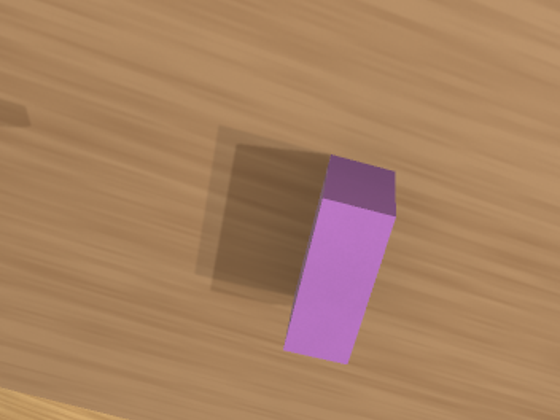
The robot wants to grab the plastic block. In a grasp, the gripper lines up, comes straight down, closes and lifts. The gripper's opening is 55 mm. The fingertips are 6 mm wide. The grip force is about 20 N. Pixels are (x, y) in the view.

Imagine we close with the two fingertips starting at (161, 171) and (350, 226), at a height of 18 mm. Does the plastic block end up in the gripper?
No.
